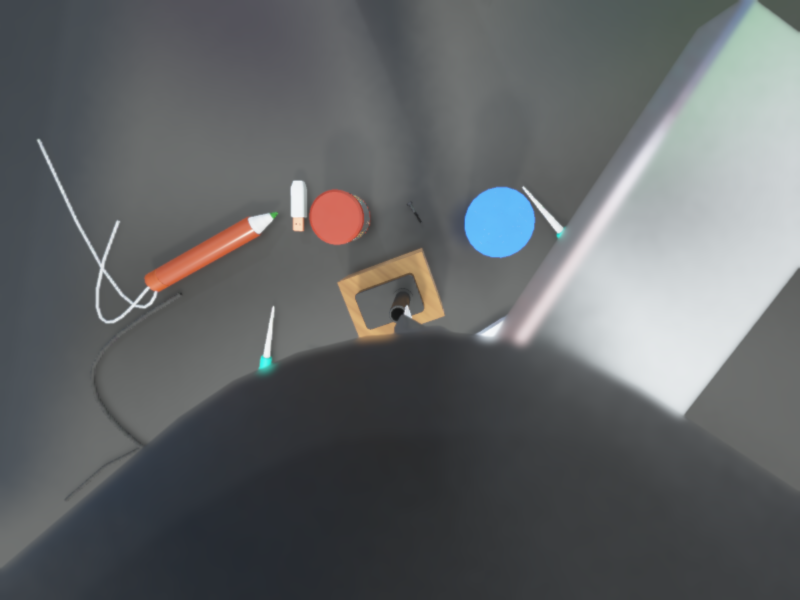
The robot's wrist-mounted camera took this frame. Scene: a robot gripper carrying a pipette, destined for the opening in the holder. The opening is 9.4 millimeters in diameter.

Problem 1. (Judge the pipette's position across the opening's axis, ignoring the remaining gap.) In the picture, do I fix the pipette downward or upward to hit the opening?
Fix it downward in the picture.
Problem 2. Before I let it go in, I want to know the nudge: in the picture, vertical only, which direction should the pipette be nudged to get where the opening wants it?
Down
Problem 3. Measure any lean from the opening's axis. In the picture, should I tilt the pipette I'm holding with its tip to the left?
No
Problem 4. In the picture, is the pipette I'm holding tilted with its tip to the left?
Yes
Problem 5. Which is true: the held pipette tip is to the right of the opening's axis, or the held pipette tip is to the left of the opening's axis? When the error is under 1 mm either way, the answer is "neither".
Right
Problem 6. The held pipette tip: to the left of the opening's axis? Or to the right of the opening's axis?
Right
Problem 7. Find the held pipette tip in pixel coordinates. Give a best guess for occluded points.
[406, 306]
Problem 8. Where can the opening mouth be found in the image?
[398, 314]
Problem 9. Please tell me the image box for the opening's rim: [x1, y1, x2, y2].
[390, 307, 405, 321]
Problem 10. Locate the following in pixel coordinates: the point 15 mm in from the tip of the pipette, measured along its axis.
[407, 312]
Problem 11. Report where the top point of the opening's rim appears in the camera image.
[398, 307]
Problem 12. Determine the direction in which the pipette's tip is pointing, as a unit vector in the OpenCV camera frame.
[0.00, -0.18, 0.98]
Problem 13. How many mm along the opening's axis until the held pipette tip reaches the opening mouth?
Hard to tell when looking along the axis: probably 28 to 54 mm. A side view would help.
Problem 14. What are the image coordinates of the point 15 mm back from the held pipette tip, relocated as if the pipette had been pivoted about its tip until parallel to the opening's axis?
[405, 313]
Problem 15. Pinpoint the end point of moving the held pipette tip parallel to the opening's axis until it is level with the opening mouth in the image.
[410, 291]
